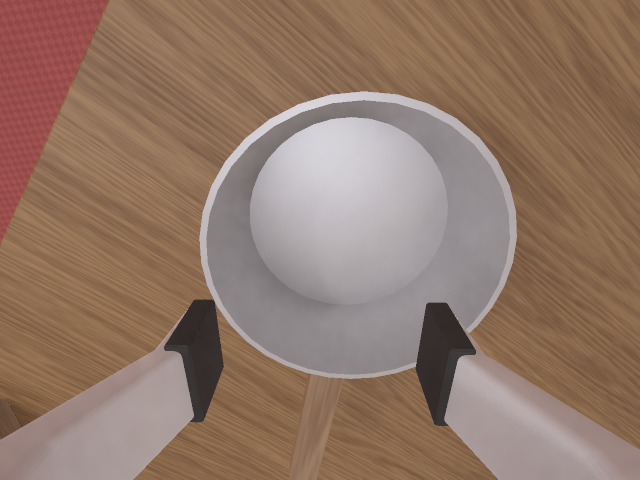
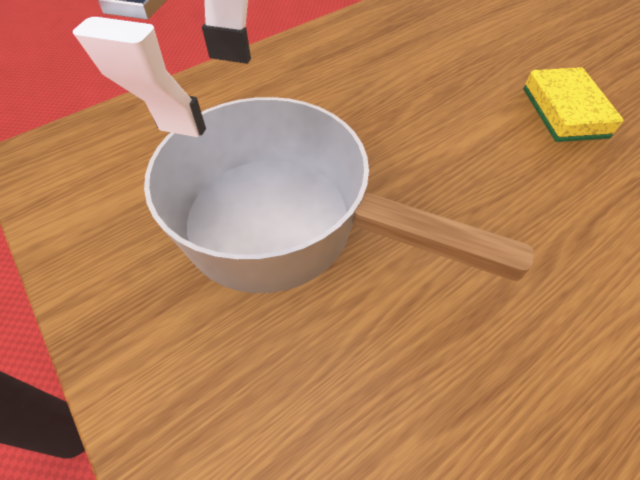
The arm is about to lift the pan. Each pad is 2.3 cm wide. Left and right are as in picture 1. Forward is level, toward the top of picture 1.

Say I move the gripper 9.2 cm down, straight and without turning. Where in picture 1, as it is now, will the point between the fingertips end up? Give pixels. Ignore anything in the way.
(321, 228)

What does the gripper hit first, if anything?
Nothing
